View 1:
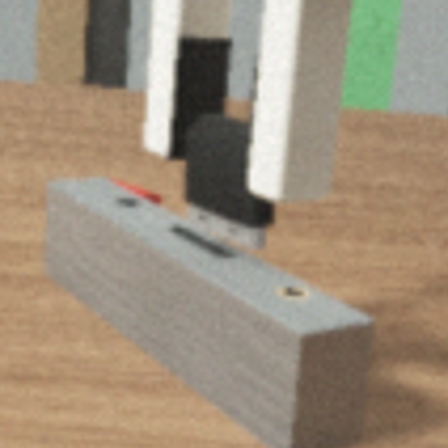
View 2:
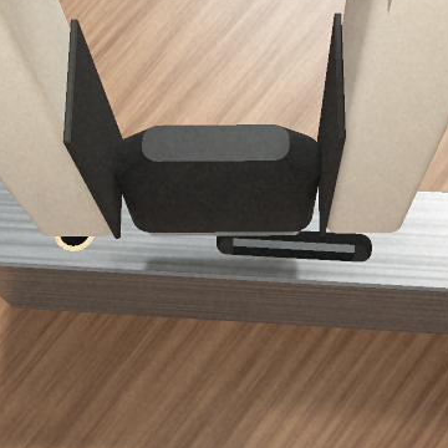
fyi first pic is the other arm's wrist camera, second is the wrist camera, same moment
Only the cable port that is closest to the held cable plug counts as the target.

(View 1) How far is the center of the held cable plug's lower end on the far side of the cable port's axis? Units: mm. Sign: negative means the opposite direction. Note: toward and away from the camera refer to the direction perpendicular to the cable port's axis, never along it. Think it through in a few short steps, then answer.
View 1: leading end at [225, 233], cable port at [200, 242]
View 2: leading end at [223, 223], cable port at [293, 244]
Let g be the gap along the axis, d the offset away from view 1's camera, and s the offset to the right in view 1
s ≈ 7.4 mm
In view 1 it looks 2.9 mm out along the axis: 0.96 g + 0.29 d = 2.9
In view 2 it looks -15.5 mm across the axis (right is positive): 0.87 d - 0.48 s = -15.5
Solving: g = 7.2 mm, d = -13.7 mm
So: -13.7
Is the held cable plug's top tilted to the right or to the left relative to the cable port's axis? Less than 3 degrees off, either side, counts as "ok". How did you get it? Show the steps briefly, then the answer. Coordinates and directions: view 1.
Leading end at [225, 233]
30 mm back along its center line: [232, 134]
If it were straight, that would be at [233, 134]
The difference has a component of 1.3 px to the left
At about 3.46 px/mm, that's 1.3 / 3.46 = 0.4 mm
Its top leans asin(0.4 / 30) = 1° that way, so its leading end points to the right
So: ok
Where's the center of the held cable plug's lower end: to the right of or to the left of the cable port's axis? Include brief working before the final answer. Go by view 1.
Leading end at [225, 233], cable port at [200, 242]
Gap along the axis ≈ 7.1 mm
Pushed straight in, it lands at [223, 256]
Its miss has a component of 24.3 px to the right
Scale that way ≈ 3.29 px/mm
Offset = 24.3 / 3.29 = 7.4 mm
So: right
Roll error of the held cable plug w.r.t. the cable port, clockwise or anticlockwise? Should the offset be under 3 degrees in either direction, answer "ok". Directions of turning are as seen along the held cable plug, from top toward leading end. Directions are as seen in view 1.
anticlockwise
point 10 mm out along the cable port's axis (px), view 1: [202, 210]
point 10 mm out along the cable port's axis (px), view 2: [295, 226]
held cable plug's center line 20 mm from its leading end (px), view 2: [219, 180]
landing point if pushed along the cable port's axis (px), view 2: [224, 235]
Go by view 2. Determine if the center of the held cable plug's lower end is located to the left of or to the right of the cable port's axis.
left
